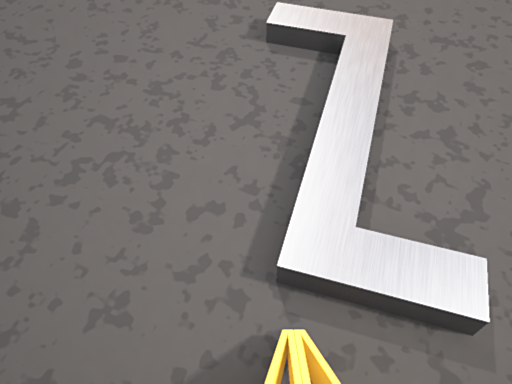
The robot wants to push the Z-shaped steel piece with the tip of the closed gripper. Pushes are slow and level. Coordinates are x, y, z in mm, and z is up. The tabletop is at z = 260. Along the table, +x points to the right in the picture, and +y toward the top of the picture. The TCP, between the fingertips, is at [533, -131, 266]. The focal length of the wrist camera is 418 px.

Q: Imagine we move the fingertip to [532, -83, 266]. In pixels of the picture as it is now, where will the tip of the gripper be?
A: [284, 198]

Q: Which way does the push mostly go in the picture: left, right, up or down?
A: up

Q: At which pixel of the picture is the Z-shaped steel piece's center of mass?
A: [347, 122]

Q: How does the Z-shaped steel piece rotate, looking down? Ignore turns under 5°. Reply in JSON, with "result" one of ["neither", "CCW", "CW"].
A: {"result": "CW"}
